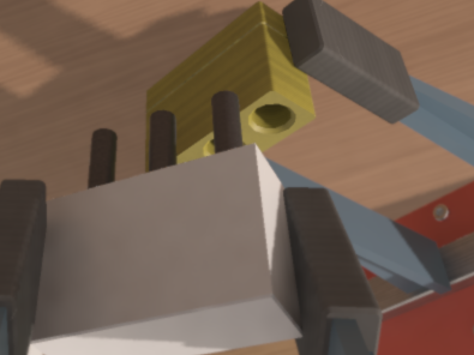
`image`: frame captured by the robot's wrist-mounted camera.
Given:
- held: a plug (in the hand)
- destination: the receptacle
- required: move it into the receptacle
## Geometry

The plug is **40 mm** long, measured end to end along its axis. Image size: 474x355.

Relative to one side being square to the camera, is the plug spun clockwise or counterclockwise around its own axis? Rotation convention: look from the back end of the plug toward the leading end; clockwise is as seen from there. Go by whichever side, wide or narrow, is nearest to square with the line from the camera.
Counterclockwise
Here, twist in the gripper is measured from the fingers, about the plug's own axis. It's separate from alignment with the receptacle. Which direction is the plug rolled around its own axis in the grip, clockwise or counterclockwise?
Counterclockwise
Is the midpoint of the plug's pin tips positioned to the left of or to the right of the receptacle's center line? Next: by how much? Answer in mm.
11 mm left
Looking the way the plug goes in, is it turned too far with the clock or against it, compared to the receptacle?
With it
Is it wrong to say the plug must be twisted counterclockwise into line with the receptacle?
No
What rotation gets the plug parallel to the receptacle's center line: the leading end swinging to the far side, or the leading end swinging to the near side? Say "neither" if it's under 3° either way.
neither
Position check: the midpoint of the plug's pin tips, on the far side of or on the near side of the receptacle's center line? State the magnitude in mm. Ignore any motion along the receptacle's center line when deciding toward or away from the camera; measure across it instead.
10 mm to the near side
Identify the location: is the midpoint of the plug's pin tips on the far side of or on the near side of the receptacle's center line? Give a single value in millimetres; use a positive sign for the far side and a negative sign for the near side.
-10
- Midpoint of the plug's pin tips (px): x=162, y=118
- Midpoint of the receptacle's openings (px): x=225, y=150
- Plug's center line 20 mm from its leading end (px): x=162, y=215
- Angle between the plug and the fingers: 25°
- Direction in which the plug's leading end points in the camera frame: [0.05, -0.69, 0.73]
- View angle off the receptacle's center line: 53°
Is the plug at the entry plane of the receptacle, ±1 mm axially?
Yes
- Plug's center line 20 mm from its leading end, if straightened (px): x=163, y=215
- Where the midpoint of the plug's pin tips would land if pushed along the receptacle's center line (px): x=162, y=116
